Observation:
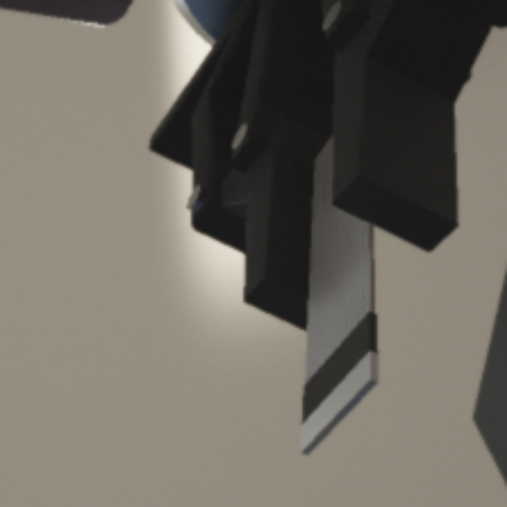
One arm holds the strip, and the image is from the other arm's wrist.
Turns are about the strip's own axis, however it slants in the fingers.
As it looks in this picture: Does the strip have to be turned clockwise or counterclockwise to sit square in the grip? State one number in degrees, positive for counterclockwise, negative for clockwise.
-5.1
